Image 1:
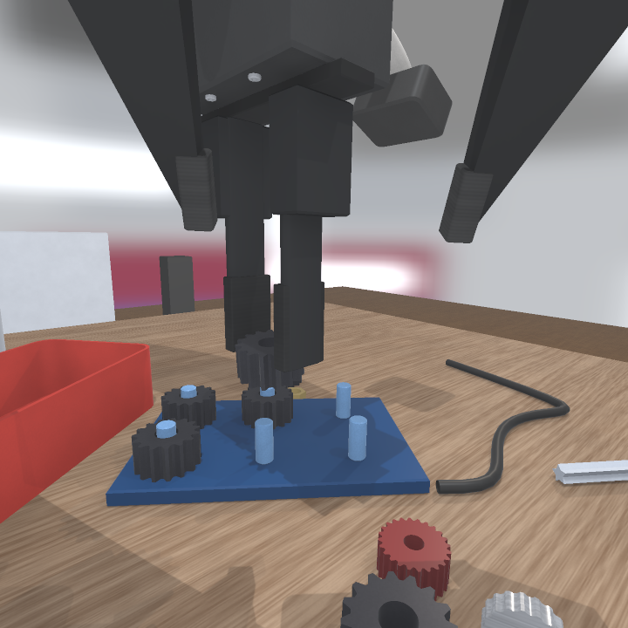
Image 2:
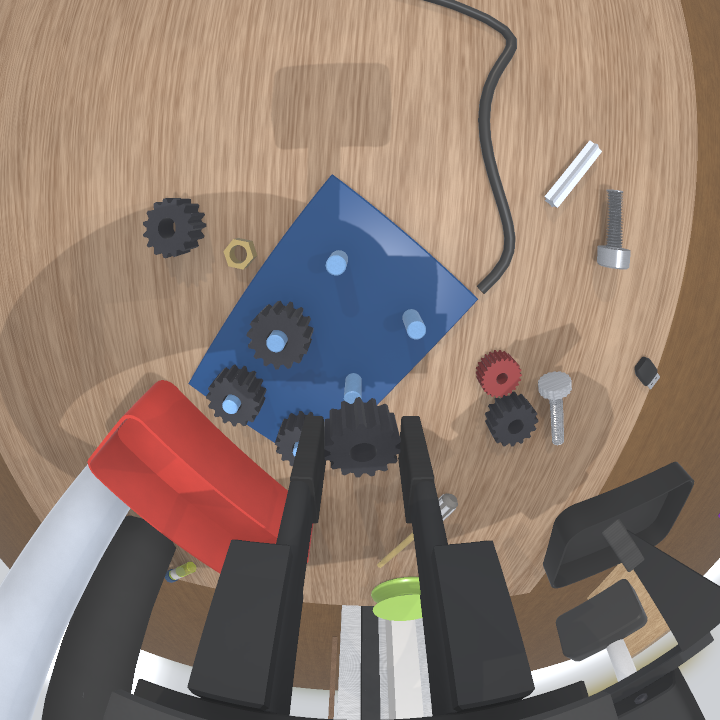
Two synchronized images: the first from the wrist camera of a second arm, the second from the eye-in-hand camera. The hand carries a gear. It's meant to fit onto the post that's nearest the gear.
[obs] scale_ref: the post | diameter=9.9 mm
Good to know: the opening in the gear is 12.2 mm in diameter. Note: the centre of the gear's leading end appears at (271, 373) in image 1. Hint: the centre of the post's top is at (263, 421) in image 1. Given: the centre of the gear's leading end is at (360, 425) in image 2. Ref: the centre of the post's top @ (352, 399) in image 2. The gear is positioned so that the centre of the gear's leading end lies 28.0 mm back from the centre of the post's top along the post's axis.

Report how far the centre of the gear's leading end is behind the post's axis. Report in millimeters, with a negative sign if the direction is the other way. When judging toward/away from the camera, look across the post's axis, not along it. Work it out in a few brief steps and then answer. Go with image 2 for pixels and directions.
Image 2: leading end at (360, 425), post at (352, 399)
Image 1: leading end at (271, 373), post at (263, 421)
Let g be the gap along the axis, d the offset away from image 2's camera, and s the offset to the right in image 2
s ≈ 4.3 mm
In image 2 it looks 12.5 mm out along the axis: 0.52 g + 0.86 d - 0.02 s = 12.5
In image 1 it looks 24.1 mm out along the axis: 0.9 g - 0.25 d - 0.36 s = 24.1
Solving: g = 27.9 mm, d = -2.2 mm
Answer: -2.2
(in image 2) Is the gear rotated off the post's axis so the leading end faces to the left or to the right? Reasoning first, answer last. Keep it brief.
Leading end at (360, 425)
10 mm back along its center line: (361, 440)
If it were straight, that would be at (359, 438)
The difference has a component of 2.0 px to the right
At about 2.18 px/mm, that's 2.0 / 2.18 = 0.9 mm
Its tail end leans asin(0.9 / 10) = 5° that way, so its leading end points to the left
Answer: Left
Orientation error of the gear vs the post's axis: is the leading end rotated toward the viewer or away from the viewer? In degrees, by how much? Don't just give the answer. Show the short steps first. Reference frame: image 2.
If it were straight, the gear would be seen about 35° from end-on
It's seen about 42° from end-on
Its tail end leans 42 - 35 = 7° away from the viewer, so its leading end points toward the viewer
Answer: Toward, 7°
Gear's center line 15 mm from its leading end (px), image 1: (269, 347)
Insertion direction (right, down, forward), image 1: [-0.01, 0.98, 0.19]
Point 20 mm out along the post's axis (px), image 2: (351, 419)
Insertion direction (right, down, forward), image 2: [0.01, -0.41, 0.91]
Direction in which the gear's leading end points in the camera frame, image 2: [-0.08, -0.52, 0.85]
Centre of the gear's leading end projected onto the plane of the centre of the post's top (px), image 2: (360, 396)
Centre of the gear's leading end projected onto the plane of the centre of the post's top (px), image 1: (271, 422)
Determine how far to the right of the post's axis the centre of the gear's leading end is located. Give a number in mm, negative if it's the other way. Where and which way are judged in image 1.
+4.2
